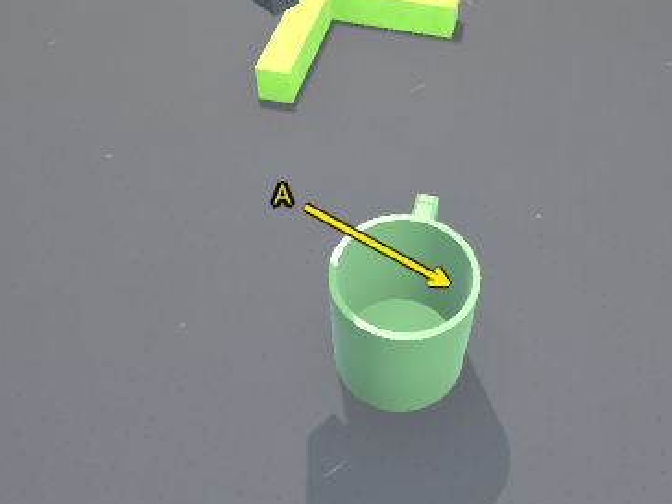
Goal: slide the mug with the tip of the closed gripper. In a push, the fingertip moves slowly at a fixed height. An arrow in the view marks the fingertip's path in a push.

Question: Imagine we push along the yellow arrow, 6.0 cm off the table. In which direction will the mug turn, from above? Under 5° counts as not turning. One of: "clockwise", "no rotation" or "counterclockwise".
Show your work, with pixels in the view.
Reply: The push goes from (306, 207) to (446, 283).
In the view, it goes mostly right.
The center of mass is at (403, 311). Projected to the push's height, it's at (405, 284).
The push's line passes above the center of mass.
Pushing right, above the center of mass, turns it clockwise.
Answer: clockwise
